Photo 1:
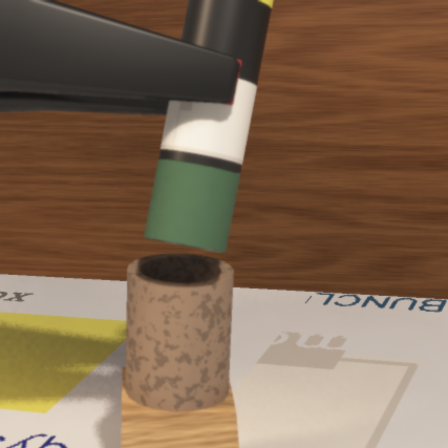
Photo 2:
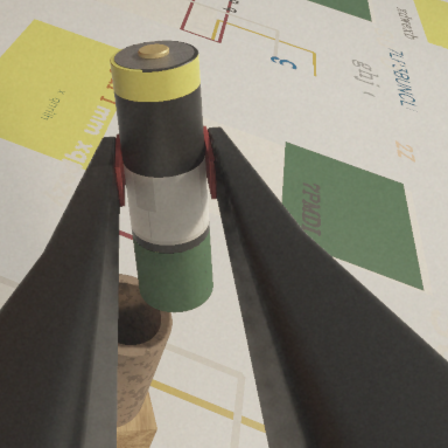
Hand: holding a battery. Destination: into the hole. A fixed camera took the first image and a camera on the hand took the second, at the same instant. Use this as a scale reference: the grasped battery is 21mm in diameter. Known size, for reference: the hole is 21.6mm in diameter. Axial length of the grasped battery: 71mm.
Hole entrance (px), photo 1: (180, 269)
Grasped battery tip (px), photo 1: (184, 245)
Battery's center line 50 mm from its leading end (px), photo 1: (221, 50)
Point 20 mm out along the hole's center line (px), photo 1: (182, 196)
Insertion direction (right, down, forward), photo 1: [-0.03, 0.95, 0.31]
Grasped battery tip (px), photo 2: (176, 286)
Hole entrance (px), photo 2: (124, 311)
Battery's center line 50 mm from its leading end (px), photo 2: (161, 129)
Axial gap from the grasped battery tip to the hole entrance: 10.7 mm
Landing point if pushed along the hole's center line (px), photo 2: (166, 311)
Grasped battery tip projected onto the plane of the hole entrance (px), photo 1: (183, 285)

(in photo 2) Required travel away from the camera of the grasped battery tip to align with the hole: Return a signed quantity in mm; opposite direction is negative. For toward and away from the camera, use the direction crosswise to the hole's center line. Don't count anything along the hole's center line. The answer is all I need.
-6.2

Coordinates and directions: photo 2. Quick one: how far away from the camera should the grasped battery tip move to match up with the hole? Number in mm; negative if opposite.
-6.2

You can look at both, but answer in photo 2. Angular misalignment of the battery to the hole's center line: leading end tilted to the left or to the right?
Right

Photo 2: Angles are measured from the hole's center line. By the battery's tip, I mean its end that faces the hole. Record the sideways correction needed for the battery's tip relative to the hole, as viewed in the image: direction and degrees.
Left, 20°

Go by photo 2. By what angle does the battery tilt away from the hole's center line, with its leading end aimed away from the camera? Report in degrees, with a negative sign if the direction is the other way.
-1

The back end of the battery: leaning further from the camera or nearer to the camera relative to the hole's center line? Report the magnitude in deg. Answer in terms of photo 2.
Further, 1 degree

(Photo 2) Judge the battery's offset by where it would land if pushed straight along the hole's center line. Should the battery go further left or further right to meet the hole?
left

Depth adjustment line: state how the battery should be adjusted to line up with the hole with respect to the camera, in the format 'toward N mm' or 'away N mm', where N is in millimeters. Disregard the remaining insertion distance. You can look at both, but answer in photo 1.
away 12.8 mm
